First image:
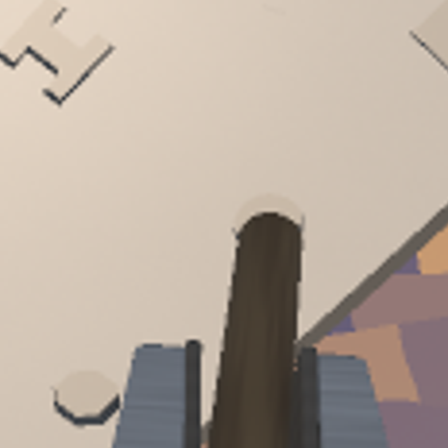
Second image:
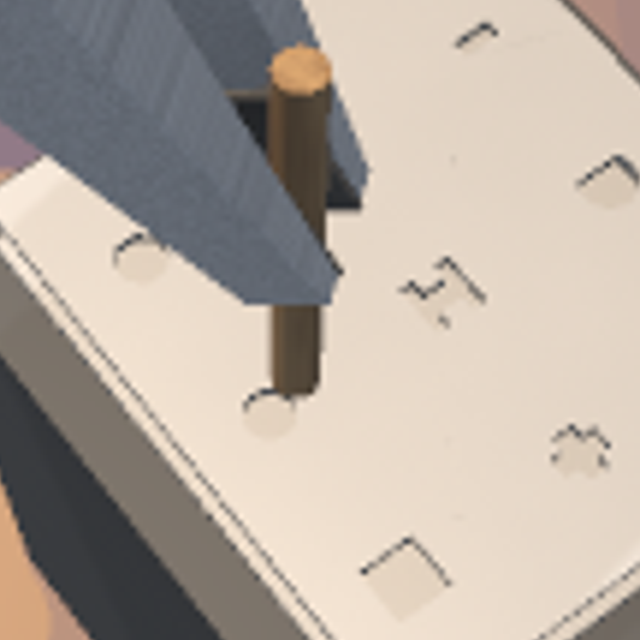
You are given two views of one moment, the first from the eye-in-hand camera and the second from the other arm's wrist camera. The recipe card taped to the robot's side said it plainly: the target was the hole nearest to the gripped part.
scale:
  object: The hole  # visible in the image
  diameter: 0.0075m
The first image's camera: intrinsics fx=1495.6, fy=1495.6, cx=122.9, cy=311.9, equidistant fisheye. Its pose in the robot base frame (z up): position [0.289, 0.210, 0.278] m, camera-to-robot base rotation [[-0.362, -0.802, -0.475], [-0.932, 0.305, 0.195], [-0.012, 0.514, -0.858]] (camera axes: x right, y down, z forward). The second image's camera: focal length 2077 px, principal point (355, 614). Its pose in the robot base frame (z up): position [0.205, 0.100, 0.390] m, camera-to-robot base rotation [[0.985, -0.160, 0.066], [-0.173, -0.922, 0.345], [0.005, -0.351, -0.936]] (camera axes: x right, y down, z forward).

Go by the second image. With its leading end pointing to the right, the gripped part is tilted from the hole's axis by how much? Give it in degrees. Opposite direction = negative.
-2

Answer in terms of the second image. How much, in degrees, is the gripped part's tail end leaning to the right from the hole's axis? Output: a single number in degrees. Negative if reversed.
2

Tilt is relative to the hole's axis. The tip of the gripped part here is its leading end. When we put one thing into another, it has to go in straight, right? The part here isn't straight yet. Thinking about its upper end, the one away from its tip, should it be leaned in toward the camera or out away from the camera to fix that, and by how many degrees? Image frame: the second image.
In toward the camera, 7 degrees.

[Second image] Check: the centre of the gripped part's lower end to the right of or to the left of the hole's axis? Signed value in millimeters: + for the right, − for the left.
3.7

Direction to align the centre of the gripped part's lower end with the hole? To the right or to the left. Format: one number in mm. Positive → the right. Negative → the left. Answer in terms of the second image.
-3.7
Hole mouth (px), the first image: (268, 225)
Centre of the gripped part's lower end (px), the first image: (270, 241)
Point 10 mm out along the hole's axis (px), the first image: (276, 271)
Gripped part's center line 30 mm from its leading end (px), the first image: (251, 411)
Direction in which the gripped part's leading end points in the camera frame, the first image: [0.13, -0.50, 0.85]
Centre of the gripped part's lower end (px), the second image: (295, 377)
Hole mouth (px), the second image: (269, 414)
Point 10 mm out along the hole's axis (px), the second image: (267, 380)
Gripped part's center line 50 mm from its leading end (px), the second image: (300, 118)
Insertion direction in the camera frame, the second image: [-0.01, 0.35, 0.94]
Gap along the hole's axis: 10.5 mm
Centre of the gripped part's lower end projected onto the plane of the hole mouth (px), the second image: (297, 413)
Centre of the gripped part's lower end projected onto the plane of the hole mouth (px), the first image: (262, 194)
